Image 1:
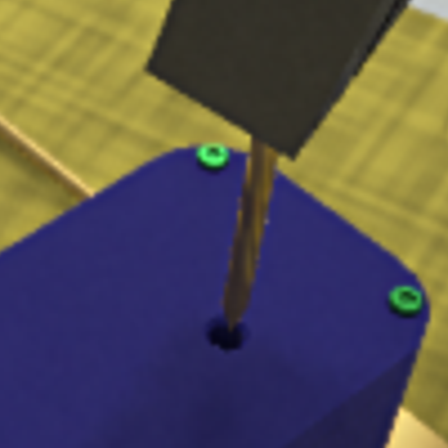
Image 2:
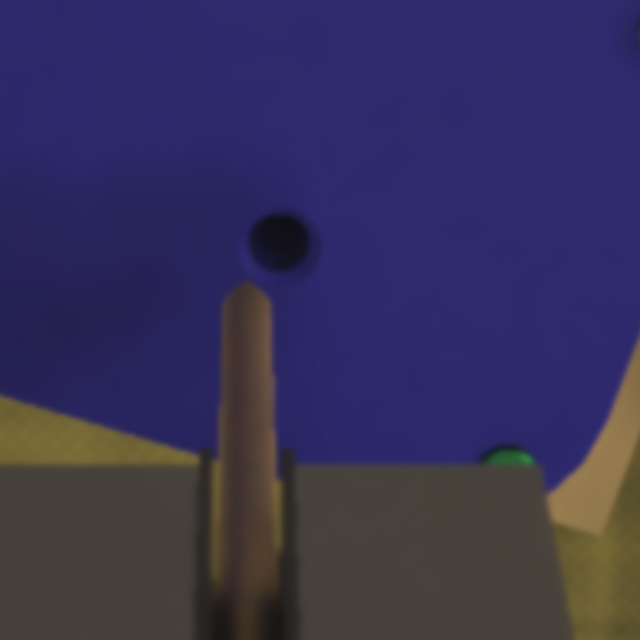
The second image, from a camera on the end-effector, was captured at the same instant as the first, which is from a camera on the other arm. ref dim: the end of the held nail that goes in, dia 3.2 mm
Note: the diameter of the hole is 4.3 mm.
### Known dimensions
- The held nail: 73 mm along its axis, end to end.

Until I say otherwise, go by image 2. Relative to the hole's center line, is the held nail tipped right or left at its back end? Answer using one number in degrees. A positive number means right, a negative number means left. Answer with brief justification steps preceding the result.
Tip at [246, 283]
30 mm back along its center line: [246, 482]
If it were straight, that would be at [246, 482]
The difference has a component of 0.0 px right
At about 18.48 px/mm, that's 0.0 / 18.48 = 0.0 mm
Its back end leans asin(0.0 / 30) = 0° that way
=> 0
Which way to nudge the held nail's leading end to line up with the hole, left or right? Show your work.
Tip at [246, 283], hole at [279, 246]
Gap along the axis ≈ 3.8 mm
Pushed straight in, it lands at [246, 263]
Its miss has a component of 32.9 px left
Scale that way ≈ 14.52 px/mm
Offset = 32.9 / 14.52 = 2.3 mm
=> Right
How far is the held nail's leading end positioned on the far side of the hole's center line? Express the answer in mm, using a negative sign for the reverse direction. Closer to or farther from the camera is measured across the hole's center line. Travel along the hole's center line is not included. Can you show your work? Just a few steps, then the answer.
Image 2: tip at [246, 283], hole at [279, 246]
Image 1: tip at [230, 329], hole at [226, 333]
Let g be the gap along the axis, d the offset away from image 2's camera, and s the offset to the right in image 2
s ≈ -2.3 mm
In image 2 it looks 2.3 mm out along the axis: 0.34 g + 0.94 d + 0.02 s = 2.3
In image 1 it looks 0.6 mm out along the axis: 0.66 g - 0.23 d + 0.72 s = 0.6
Solving: g = 3.8 mm, d = 1.1 mm
=> 1.1
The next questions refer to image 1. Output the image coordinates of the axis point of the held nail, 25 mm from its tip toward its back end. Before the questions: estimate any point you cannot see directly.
[259, 178]
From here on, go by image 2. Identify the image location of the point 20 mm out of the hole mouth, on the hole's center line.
[283, 361]
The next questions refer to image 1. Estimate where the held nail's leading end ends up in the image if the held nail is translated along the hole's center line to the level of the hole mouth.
[226, 349]
